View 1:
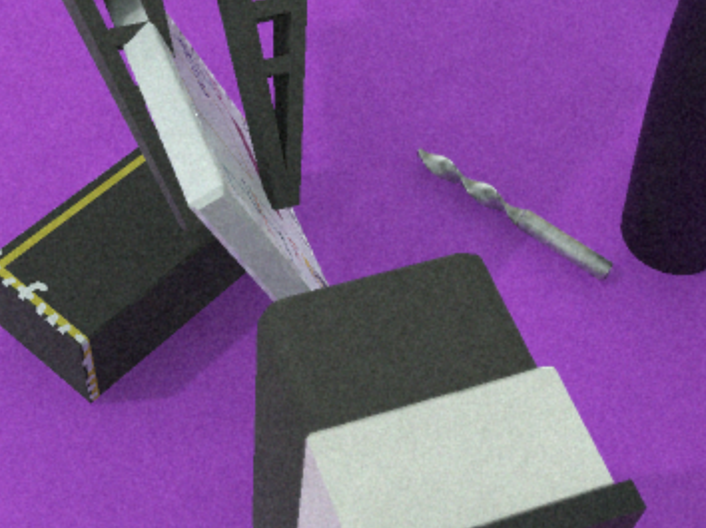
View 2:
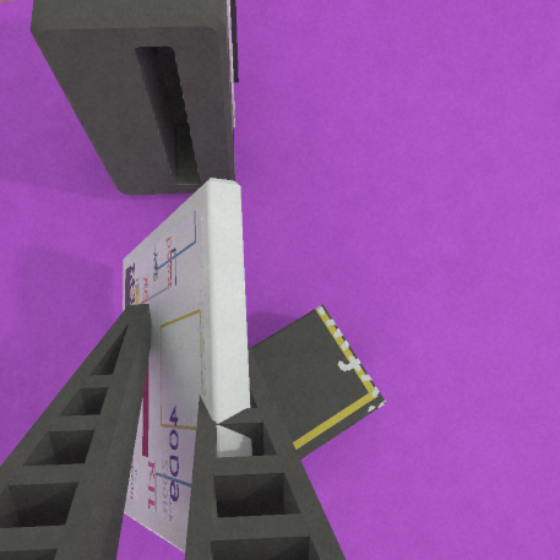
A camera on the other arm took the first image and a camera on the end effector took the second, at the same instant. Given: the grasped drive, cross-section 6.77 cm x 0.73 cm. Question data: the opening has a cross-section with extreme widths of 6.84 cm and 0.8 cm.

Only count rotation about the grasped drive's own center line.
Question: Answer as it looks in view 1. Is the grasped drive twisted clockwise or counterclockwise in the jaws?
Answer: counterclockwise
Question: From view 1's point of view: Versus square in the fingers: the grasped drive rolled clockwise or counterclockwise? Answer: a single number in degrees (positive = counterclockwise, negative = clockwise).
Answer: 25
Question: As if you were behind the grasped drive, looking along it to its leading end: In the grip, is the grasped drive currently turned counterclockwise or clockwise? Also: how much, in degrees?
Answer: 25 degrees clockwise
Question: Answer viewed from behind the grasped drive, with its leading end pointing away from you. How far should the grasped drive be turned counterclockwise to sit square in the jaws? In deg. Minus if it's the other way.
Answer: 25
